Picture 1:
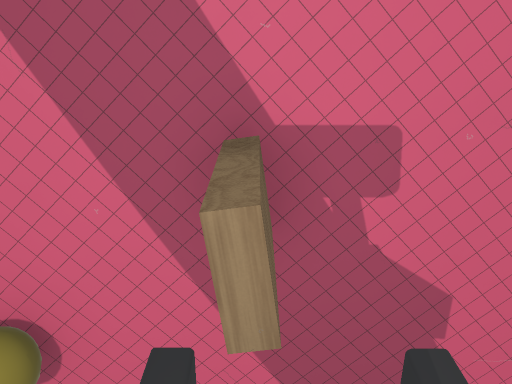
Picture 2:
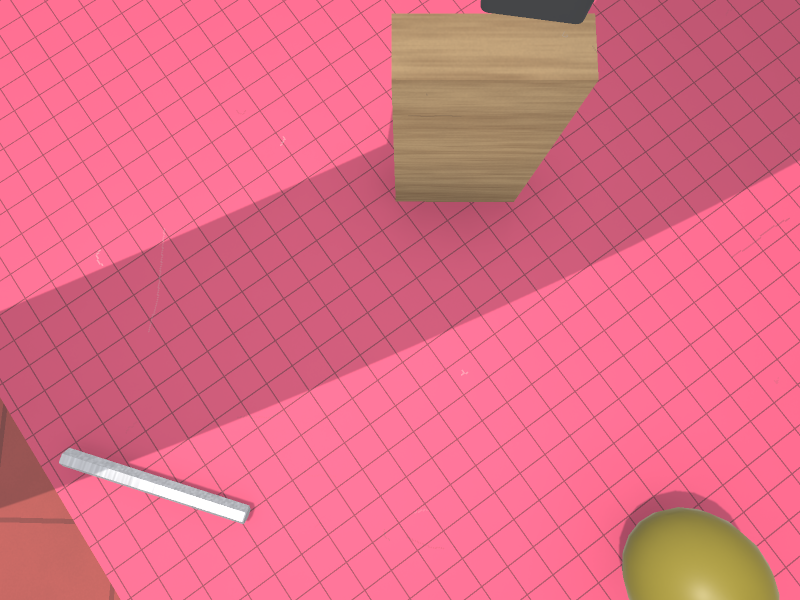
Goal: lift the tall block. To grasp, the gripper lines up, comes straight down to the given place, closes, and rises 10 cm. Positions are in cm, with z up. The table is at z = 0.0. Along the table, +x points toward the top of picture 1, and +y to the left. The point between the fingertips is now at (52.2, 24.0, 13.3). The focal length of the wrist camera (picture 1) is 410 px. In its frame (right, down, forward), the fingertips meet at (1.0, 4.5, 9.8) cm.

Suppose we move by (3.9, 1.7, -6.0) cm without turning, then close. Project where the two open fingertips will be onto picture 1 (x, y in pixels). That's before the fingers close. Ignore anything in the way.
(165, 154) and (307, 155)

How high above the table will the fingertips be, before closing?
7.3 cm

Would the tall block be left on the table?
Yes
